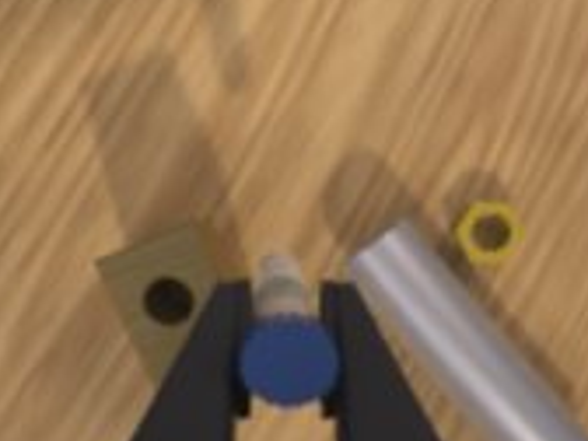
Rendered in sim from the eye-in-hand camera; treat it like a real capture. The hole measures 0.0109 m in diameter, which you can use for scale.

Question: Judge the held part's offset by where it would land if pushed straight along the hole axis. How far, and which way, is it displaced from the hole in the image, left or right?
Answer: 23.1 mm right
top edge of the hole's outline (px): (168, 277)
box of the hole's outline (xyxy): [142, 277, 193, 325]
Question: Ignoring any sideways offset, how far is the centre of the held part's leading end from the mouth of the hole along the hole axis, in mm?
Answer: Can't tell exactly from nearly end-on: probably 0 to 10 mm. A look from the side would settle it.
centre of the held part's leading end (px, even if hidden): (278, 268)
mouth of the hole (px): (168, 301)
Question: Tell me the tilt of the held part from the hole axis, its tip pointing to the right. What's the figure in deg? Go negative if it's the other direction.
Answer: -1
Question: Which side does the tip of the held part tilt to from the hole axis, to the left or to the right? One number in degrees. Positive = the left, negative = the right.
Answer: 1
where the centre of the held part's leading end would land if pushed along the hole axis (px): (278, 268)
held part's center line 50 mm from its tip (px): (282, 305)
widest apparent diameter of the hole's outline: 52 px
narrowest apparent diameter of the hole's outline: 48 px
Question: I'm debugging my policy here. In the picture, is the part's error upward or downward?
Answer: Upward
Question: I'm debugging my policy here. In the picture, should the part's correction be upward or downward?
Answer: Downward
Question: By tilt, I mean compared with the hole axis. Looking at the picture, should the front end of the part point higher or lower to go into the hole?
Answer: lower
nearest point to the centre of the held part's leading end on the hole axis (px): (167, 302)
